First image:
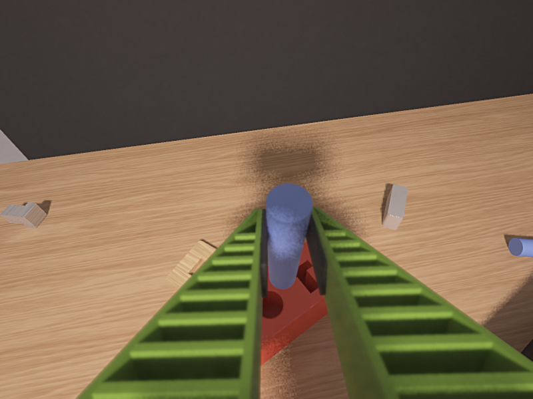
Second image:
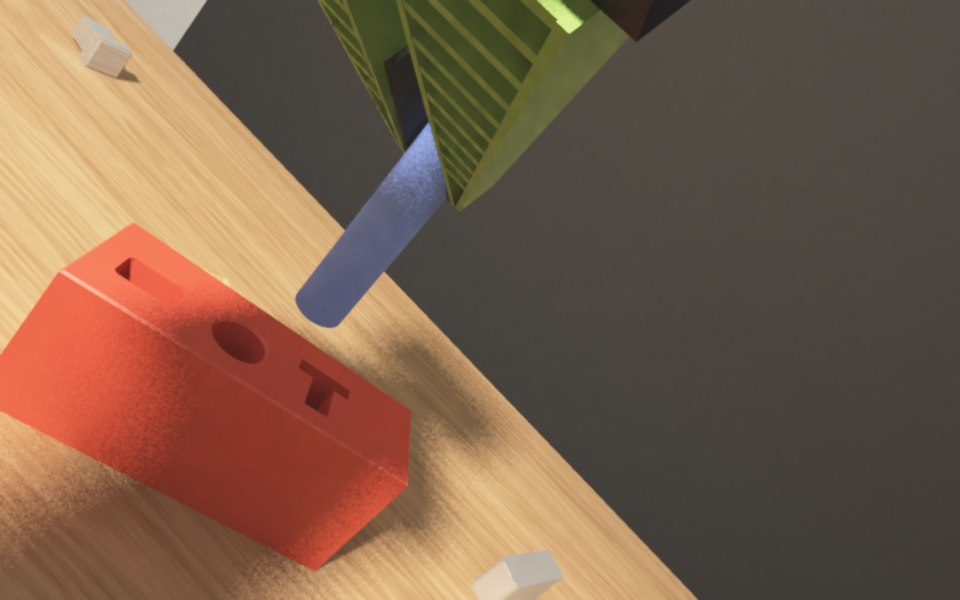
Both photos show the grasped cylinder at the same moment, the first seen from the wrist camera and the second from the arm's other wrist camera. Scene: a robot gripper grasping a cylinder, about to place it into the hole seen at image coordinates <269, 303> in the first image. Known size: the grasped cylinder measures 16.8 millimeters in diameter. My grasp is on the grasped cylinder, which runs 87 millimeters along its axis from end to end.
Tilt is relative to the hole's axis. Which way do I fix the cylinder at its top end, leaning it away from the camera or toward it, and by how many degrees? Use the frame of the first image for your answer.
Away from the camera, 8°
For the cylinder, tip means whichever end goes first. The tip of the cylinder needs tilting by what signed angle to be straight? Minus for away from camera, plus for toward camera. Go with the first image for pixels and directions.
+8°
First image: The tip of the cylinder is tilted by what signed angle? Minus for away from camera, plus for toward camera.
-8°
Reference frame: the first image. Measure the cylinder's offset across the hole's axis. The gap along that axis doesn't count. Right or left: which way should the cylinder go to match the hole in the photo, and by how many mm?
Left, 9.0 mm
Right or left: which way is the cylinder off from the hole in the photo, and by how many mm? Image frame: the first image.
Right, 9.0 mm
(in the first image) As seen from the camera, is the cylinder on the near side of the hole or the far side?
far
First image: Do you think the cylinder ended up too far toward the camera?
No
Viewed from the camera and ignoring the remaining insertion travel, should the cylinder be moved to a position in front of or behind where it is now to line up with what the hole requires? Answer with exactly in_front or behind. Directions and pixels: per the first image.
in_front
